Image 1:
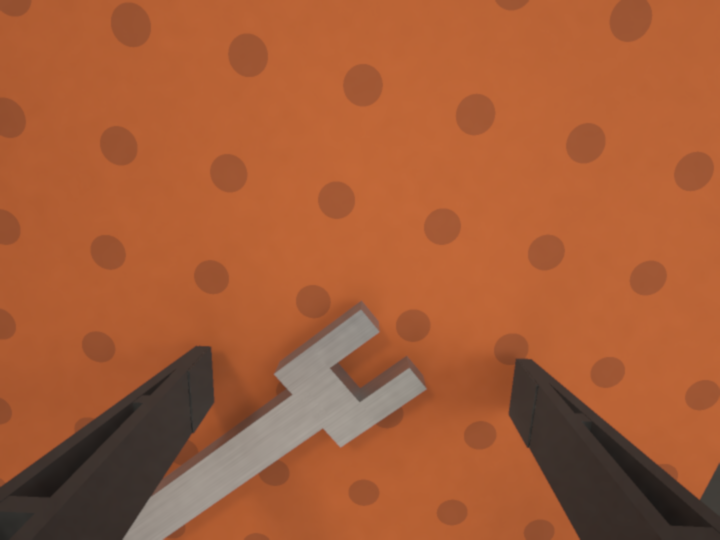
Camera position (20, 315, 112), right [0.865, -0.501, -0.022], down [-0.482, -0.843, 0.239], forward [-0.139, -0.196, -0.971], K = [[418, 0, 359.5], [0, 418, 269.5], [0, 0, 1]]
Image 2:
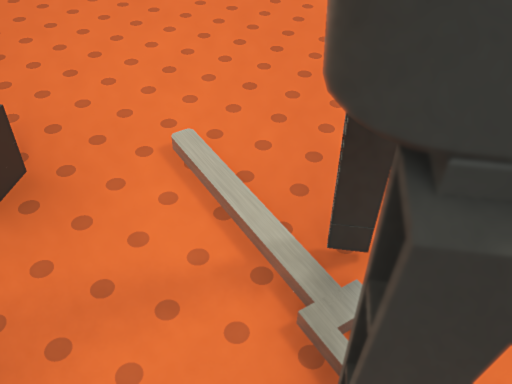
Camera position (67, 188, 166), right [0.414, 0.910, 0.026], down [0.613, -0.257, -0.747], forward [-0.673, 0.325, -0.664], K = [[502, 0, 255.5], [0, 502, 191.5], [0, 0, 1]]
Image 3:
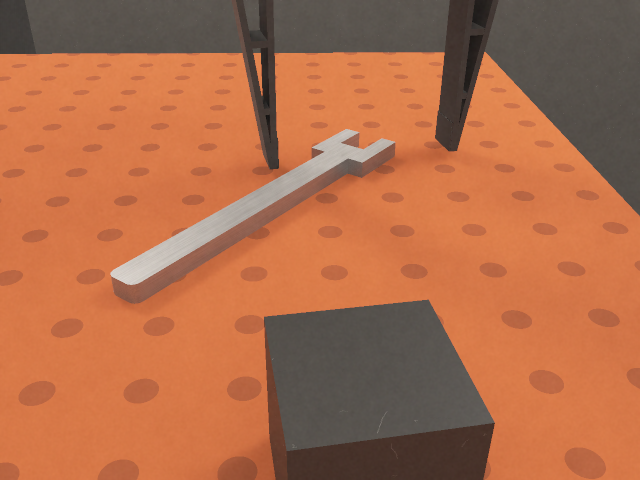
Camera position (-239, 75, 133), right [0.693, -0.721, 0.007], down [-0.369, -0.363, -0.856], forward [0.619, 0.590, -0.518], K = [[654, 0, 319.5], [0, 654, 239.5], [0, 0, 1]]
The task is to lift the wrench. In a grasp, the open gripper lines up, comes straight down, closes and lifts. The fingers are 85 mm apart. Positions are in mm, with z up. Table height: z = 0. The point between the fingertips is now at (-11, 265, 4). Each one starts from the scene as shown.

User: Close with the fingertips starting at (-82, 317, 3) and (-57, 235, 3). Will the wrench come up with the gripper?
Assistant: Yes

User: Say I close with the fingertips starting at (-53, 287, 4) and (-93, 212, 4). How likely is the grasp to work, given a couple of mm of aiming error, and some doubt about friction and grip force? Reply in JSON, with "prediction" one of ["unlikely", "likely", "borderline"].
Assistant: {"prediction": "likely"}

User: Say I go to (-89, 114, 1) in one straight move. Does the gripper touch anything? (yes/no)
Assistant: yes

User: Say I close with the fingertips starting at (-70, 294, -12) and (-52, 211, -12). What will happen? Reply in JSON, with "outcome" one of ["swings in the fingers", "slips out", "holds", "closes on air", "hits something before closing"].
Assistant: {"outcome": "hits something before closing"}

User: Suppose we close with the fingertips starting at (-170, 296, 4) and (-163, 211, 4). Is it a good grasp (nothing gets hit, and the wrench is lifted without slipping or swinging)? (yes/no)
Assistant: no
